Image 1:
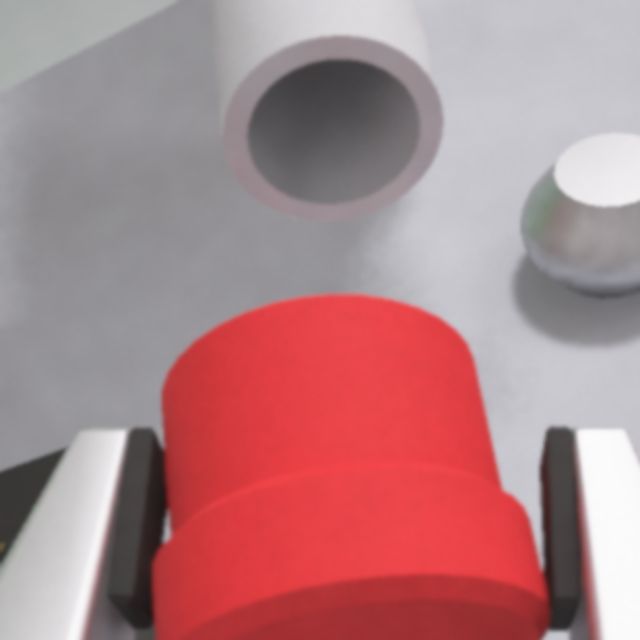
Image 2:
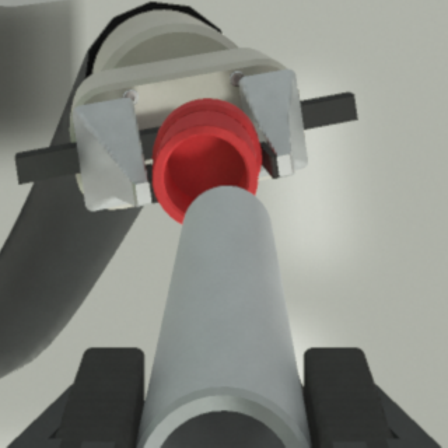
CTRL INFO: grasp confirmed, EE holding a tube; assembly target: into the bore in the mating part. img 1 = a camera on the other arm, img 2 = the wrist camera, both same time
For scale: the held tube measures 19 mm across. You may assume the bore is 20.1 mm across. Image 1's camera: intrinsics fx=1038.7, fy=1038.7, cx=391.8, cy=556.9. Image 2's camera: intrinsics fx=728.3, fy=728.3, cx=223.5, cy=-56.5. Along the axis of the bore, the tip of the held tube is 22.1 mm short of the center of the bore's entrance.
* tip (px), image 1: (334, 136)
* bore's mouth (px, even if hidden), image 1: (320, 392)
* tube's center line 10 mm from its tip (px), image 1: (321, 61)
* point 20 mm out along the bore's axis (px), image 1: (293, 204)
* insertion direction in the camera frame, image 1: [0.15, 0.90, -0.40]
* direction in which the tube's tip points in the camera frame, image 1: [0.15, 0.87, -0.47]
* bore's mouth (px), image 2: (205, 177)
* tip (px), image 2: (227, 232)
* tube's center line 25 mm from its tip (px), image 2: (226, 278)
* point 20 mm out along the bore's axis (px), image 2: (203, 207)
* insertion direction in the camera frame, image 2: [0.00, 0.00, 1.00]
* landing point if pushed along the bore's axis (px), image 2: (226, 196)
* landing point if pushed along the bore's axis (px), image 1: (370, 348)

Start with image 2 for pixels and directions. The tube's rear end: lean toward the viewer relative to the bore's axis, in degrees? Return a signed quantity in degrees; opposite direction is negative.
4

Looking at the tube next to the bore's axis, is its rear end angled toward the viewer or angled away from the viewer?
toward

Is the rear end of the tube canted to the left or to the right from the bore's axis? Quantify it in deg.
1 deg left

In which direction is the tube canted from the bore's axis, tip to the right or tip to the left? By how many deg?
1 deg right

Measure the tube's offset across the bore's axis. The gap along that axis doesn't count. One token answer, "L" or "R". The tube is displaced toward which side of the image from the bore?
R

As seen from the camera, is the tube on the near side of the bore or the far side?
far

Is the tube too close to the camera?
No.
